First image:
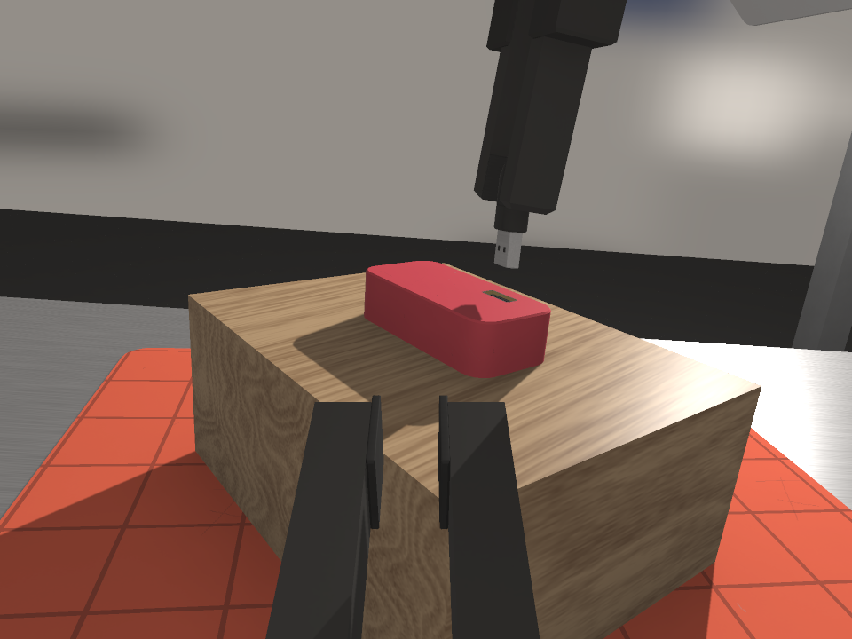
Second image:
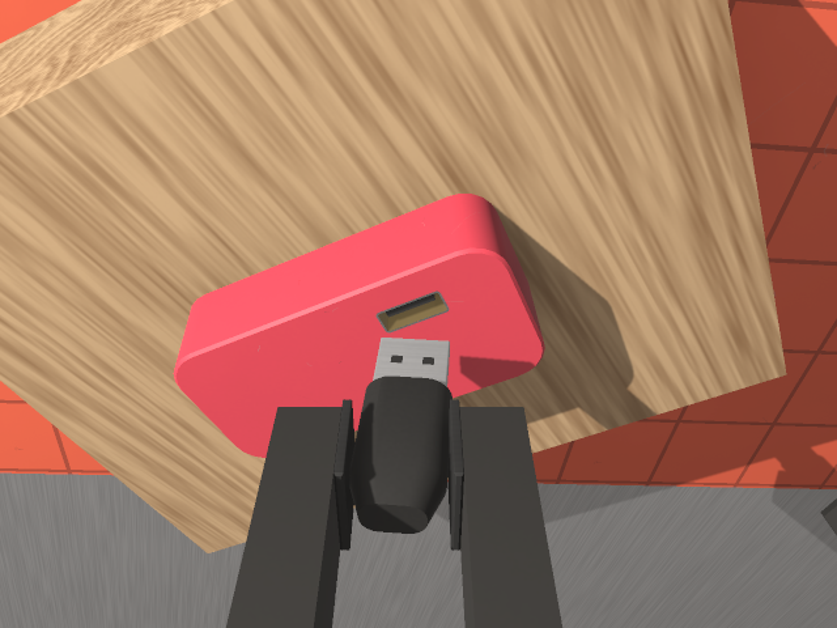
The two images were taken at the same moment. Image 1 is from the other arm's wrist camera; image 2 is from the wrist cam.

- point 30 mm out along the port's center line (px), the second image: (421, 437)
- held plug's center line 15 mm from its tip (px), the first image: (511, 221)
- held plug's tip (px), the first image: (505, 266)
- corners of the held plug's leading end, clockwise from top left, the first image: (493, 263), (505, 264), (518, 268), (506, 268)
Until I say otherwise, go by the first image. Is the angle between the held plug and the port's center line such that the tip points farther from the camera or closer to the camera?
closer
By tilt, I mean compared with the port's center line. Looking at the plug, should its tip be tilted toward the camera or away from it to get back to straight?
away
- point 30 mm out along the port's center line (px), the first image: (509, 209)
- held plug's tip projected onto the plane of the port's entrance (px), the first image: (502, 296)
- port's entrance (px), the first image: (499, 296)
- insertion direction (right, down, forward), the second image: [-0.05, -0.65, 0.76]
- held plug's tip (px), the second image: (415, 348)
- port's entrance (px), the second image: (412, 312)
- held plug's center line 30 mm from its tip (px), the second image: (397, 483)
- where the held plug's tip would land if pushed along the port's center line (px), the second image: (412, 308)
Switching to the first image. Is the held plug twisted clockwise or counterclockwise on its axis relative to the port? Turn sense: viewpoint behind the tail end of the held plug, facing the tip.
clockwise
